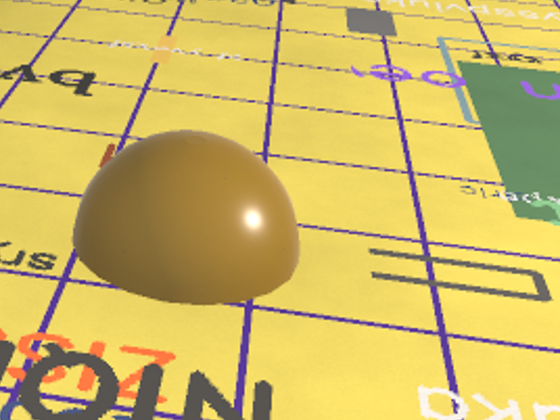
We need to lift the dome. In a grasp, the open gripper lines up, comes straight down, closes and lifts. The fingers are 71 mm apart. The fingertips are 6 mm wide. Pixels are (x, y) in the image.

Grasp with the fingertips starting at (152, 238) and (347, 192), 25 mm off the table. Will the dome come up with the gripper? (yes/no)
no
